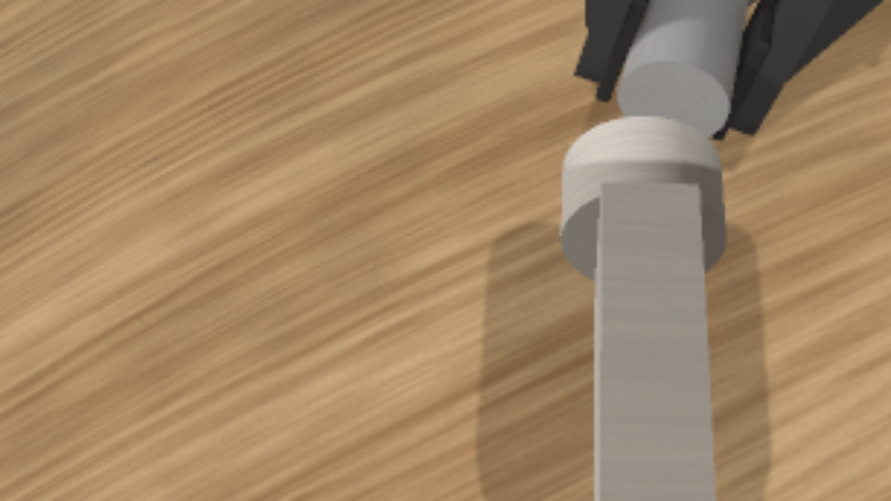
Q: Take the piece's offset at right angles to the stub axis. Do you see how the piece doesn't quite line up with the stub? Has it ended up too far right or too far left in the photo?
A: It's ended up too far left.

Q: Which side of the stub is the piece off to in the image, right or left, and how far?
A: Left, 2.0 mm

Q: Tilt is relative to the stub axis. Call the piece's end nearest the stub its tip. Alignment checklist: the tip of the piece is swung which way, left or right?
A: left

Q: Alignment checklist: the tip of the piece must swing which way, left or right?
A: right

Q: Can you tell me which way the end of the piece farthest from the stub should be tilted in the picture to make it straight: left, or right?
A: Left
